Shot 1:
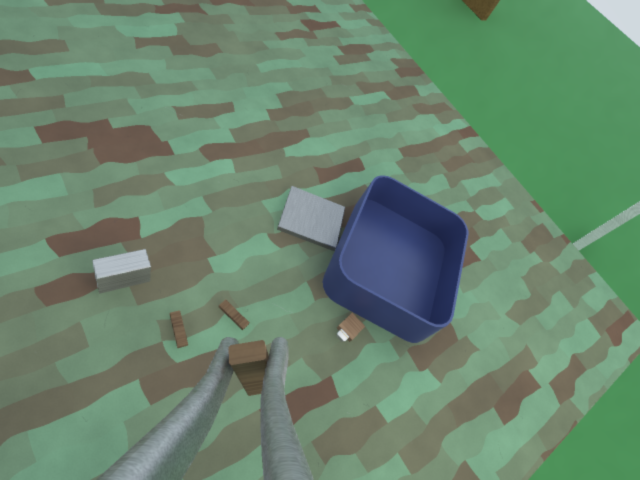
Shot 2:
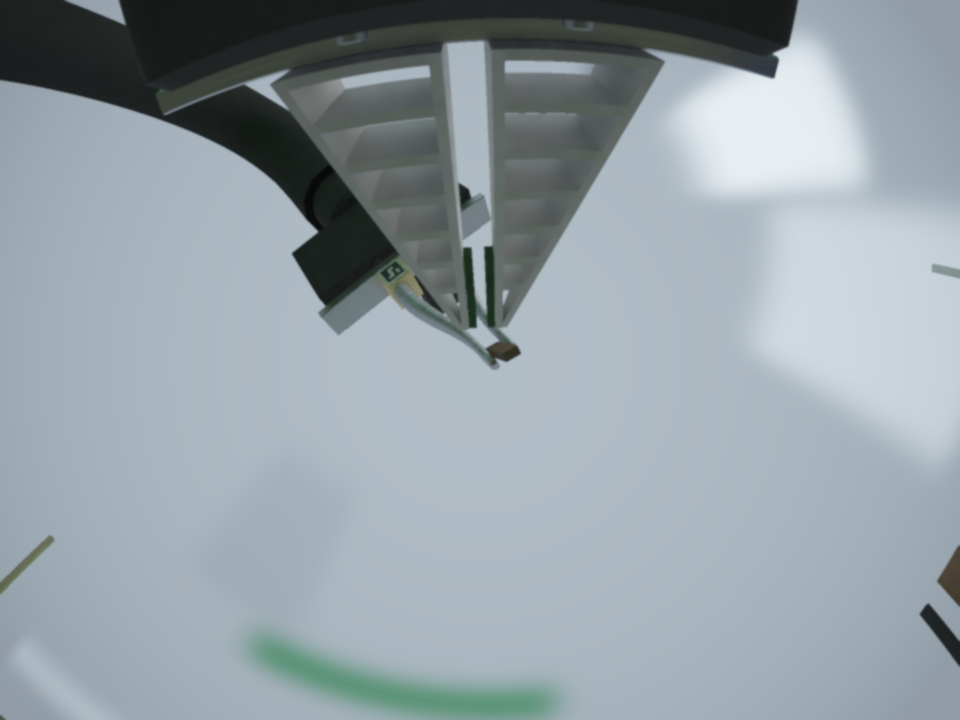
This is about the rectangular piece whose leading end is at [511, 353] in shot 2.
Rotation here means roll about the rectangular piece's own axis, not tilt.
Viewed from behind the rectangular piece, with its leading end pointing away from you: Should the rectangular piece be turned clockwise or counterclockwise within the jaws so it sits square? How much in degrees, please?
10 degrees clockwise
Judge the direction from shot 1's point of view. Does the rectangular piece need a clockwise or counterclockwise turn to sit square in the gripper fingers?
clockwise
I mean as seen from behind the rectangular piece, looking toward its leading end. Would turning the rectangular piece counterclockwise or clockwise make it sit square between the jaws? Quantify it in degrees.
10 degrees clockwise
